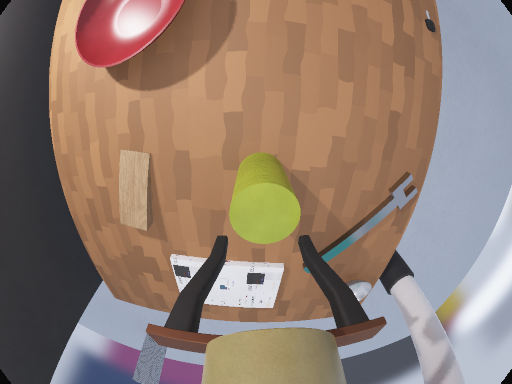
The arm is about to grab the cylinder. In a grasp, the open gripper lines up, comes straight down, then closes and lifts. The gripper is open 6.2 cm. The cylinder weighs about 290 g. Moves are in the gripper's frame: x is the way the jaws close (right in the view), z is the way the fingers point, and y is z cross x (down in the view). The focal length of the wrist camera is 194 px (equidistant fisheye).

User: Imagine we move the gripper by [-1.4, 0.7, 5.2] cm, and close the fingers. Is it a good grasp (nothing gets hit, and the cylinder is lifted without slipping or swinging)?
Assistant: No.

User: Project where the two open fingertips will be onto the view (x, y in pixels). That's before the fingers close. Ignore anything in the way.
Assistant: [221, 215] and [276, 215]

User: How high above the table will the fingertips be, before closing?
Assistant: 6.3 cm

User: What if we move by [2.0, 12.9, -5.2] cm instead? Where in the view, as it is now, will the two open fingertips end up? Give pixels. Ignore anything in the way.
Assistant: [251, 349] and [303, 346]

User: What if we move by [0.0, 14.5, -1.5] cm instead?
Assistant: [236, 327] and [282, 327]
